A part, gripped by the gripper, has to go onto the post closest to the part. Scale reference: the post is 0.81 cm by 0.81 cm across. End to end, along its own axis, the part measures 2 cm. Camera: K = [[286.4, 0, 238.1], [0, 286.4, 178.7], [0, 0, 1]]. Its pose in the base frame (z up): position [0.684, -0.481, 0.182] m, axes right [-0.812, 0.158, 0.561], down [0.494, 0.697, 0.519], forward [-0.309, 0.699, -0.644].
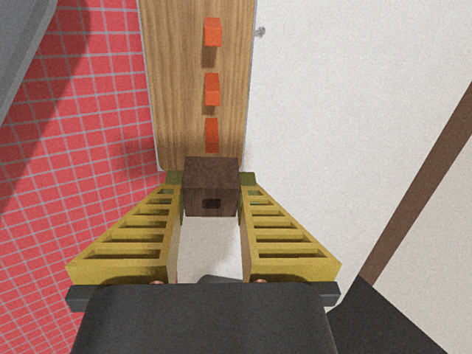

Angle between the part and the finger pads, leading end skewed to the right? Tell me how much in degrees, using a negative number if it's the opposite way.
0
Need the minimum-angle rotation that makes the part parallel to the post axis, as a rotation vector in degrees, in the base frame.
[14, -5, -8]
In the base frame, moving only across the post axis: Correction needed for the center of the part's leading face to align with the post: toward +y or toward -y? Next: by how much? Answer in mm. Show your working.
Move to the right ≈ 0.7 mm, along [-0.85, 0.20, 0.49]
Move away from the viewer ≈ -4.2 mm, along [0.24, 0.97, 0.01]
y: 0.7 × 0.2 + -4.2 × 0.97 = -3.9 mm
Answer: -y, 3.9 mm
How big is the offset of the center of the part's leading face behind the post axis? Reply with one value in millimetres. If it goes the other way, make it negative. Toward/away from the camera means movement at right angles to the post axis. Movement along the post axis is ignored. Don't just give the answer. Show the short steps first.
Leading end at (211, 172), post at (212, 147)
Gap along the axis ≈ 19.8 mm
Pushed straight on, it lands at (211, 153)
Its miss has a component of 6.1 px away from the viewer
Scale that way ≈ 1.45 px/mm
Offset = 6.1 / 1.45 = 4.2 mm
Answer: 4.2
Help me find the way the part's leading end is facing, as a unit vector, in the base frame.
[-0.55, -0.15, -0.82]
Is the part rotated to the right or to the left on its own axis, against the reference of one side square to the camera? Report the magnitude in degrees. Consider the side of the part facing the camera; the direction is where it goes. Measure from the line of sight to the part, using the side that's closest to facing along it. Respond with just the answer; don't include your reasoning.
0°
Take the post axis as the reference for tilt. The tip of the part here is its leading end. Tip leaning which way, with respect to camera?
Toward the camera.
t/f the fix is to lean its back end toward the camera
true
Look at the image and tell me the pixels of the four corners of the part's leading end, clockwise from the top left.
(184, 155), (238, 157), (234, 187), (187, 186)
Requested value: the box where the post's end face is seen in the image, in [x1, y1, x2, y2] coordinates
[206, 142, 218, 152]
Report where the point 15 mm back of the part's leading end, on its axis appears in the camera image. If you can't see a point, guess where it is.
(211, 195)
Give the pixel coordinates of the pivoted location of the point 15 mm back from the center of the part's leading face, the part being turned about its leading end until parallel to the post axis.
(212, 190)
